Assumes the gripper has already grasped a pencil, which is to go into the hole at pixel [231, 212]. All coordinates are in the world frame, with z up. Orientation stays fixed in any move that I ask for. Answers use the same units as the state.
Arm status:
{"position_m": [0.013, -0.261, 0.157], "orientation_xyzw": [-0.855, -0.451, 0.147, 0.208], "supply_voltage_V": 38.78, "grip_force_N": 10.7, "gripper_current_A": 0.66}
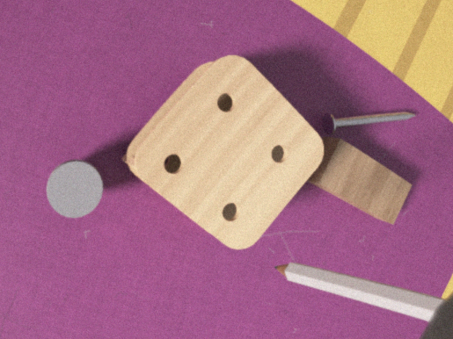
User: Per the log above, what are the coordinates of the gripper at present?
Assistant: [0.013, -0.261, 0.157]
